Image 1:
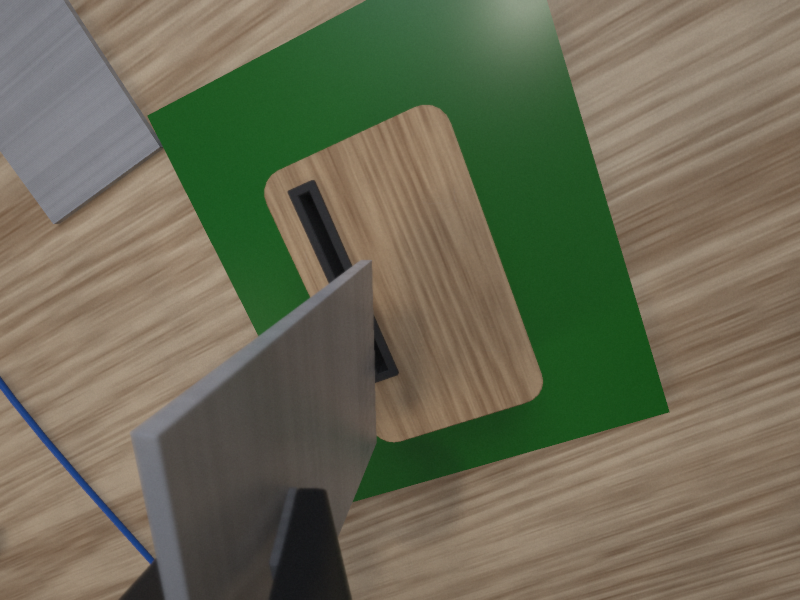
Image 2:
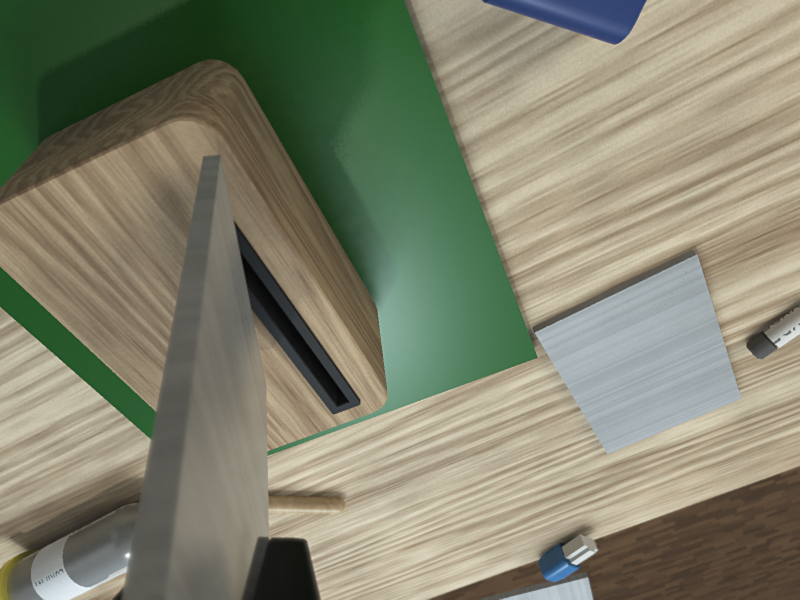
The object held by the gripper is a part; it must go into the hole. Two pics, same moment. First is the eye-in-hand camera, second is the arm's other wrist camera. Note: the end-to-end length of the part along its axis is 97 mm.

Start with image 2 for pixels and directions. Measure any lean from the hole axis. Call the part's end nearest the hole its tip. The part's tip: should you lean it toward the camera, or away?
toward
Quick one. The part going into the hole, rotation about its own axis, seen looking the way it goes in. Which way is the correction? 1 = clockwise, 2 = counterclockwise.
2
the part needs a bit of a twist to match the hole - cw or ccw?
ccw
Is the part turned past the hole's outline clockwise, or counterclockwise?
clockwise
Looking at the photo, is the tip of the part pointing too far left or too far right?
It's pointing too far left.
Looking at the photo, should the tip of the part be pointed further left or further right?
It should be pointed further right.
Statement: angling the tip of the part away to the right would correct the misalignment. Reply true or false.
true
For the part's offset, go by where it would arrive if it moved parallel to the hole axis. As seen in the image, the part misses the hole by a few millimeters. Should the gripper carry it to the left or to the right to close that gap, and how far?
To the right, 13.7 mm
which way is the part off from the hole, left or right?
left
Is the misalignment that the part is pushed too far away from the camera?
No
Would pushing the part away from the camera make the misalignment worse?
No
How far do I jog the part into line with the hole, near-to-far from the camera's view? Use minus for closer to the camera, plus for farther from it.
+19.3 mm
